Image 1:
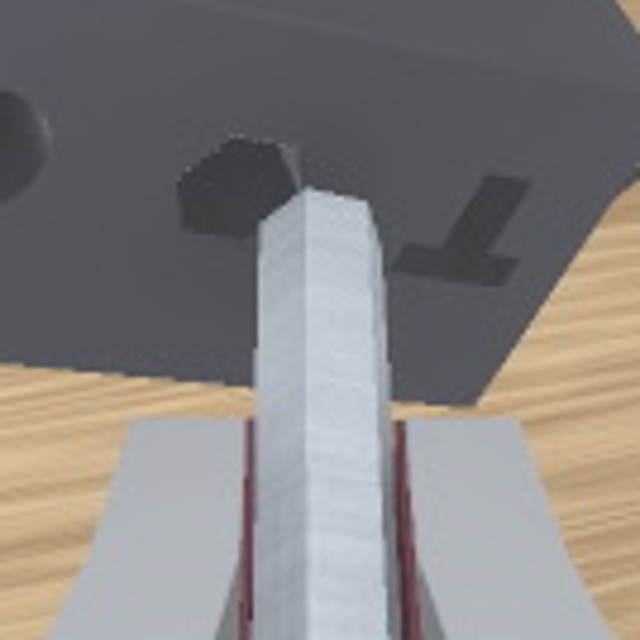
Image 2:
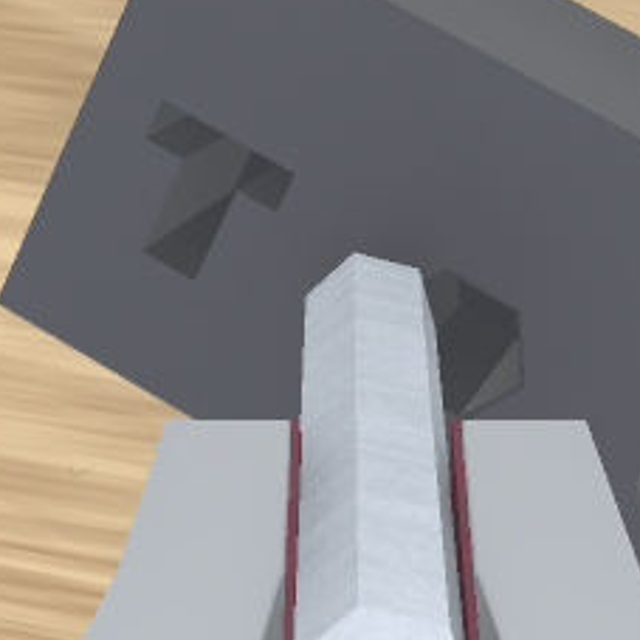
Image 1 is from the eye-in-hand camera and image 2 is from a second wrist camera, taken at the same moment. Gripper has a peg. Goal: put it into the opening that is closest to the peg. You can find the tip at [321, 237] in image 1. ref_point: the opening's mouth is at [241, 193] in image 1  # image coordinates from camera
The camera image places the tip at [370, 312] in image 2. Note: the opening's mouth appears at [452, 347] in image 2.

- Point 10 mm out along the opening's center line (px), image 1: [270, 262]
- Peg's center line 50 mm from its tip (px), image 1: [327, 624]
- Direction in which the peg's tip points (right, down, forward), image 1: [-0.01, -0.59, 0.81]
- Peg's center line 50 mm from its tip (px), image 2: [379, 595]
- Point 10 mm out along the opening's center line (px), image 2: [425, 380]
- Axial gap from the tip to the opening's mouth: 4 mm
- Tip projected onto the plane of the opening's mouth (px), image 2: [383, 300]
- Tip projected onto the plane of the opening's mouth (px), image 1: [308, 209]

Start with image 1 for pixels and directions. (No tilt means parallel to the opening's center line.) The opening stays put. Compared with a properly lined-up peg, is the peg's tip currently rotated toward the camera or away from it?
The tip is rotated 11.7° away from the camera.

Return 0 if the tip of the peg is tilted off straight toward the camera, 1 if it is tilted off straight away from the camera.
1

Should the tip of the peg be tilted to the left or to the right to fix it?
The tip should be tilted to the left.

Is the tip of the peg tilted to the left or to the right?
The tip is tilted to the right.

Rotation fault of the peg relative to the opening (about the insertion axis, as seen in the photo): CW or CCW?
CCW

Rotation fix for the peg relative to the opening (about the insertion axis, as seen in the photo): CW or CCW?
CW

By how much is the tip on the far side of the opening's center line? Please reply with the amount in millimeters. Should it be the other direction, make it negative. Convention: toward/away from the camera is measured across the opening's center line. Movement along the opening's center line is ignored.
+6

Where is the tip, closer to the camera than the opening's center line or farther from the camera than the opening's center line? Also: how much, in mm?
Farther, 6 mm
